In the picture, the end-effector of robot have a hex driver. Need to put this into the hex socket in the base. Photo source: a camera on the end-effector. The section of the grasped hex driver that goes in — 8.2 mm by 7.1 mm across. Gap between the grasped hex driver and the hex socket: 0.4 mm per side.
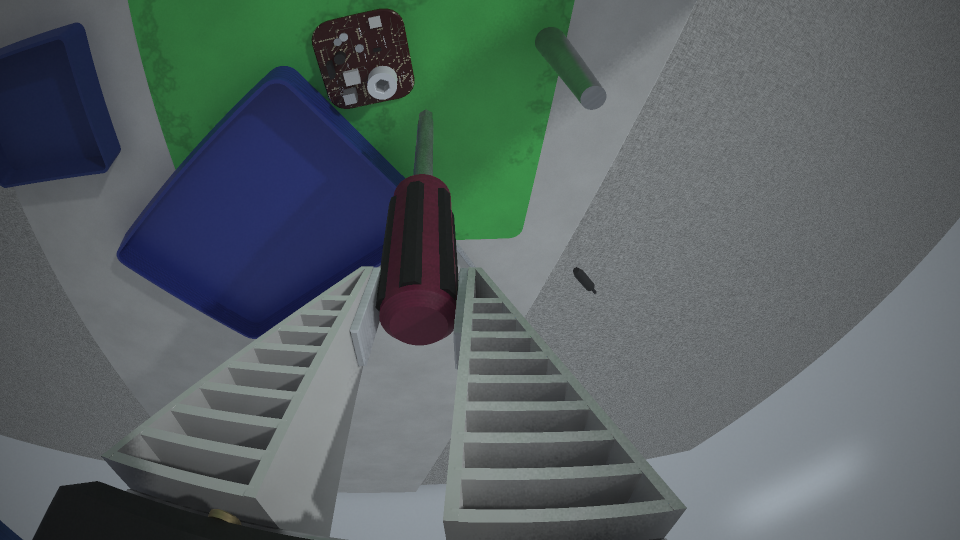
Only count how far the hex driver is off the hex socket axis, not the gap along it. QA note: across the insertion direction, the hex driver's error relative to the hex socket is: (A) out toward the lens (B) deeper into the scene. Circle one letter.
B
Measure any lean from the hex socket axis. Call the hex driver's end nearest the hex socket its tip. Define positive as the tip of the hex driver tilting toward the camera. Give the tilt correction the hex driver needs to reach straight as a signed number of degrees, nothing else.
8
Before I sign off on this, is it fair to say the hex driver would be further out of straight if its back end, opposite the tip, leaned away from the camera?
No
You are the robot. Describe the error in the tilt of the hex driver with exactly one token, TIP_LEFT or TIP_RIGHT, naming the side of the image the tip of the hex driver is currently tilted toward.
TIP_RIGHT
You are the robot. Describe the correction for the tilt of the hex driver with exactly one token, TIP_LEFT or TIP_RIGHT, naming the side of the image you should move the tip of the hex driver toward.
TIP_LEFT
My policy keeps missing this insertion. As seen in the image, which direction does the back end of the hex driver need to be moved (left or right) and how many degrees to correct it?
Right, 4 degrees
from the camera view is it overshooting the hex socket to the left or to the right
to the right
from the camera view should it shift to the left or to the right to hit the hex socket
to the left
